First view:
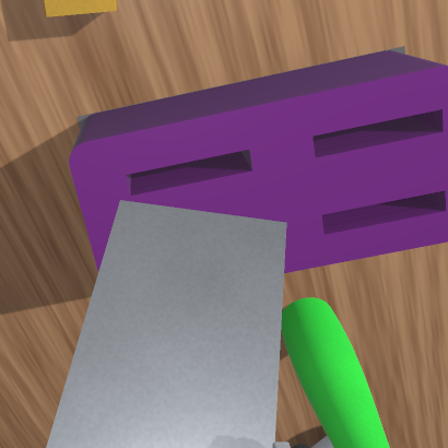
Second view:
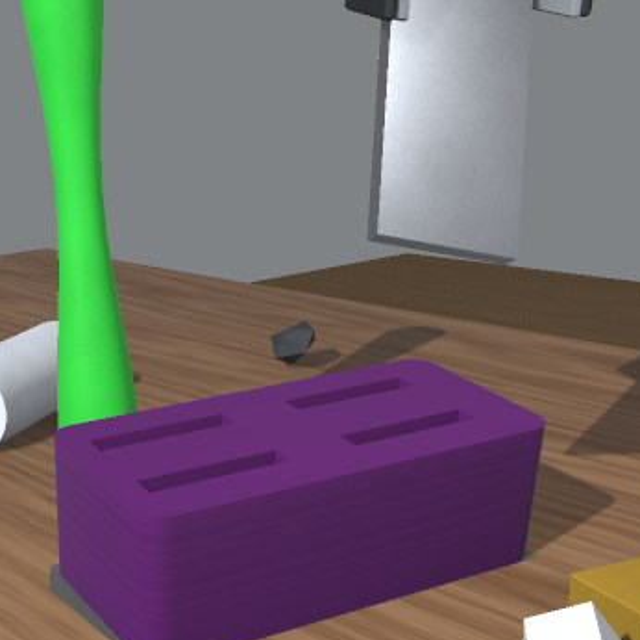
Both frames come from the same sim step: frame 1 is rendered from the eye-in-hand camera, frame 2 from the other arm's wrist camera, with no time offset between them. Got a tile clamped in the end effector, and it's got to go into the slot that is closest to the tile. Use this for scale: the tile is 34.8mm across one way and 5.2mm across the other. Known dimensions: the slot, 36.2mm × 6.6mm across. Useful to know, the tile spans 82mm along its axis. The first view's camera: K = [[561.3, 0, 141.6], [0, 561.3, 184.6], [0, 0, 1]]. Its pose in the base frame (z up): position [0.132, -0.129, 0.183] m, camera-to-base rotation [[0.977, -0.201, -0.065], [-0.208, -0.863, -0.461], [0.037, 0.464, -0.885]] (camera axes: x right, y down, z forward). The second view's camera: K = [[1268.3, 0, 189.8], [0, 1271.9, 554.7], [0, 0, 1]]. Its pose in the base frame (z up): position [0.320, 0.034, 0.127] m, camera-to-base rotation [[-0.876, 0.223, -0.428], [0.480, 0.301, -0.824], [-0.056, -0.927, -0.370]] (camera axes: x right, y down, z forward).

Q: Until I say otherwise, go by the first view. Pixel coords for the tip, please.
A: (201, 217)
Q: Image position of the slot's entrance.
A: (189, 172)
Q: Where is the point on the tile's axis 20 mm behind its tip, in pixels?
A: (186, 301)
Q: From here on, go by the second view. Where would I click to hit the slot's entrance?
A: (409, 426)
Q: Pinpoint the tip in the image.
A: (443, 250)
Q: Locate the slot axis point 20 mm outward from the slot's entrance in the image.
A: (417, 347)
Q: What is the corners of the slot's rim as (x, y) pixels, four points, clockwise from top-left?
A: (339, 435), (459, 409), (476, 418), (356, 445)
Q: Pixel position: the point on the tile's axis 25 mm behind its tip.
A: (449, 140)
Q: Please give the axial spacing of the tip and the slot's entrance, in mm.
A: 44
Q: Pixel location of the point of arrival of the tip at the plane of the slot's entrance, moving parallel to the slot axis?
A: (423, 433)
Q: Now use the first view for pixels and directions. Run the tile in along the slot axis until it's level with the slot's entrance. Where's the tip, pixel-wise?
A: (184, 157)
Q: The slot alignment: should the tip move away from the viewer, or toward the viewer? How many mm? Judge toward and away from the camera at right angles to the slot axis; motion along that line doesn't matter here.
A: 5 mm away
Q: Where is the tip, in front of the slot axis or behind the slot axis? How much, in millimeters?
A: 5 mm in front
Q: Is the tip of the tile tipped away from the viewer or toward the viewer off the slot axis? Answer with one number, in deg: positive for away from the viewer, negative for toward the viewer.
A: -26
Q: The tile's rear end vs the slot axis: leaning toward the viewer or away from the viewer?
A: away
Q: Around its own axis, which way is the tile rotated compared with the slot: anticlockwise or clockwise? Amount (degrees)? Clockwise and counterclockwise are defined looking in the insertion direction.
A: 13° clockwise
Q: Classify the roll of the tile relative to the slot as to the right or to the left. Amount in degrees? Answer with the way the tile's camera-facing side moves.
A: 13° right
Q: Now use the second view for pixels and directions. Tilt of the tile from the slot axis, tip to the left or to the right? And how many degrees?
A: 3° right
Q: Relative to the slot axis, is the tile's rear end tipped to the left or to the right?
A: left
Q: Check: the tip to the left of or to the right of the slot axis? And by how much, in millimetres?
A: 3 mm right
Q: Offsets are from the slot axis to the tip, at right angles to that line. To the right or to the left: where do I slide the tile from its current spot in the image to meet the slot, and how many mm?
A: To the left, 3 mm
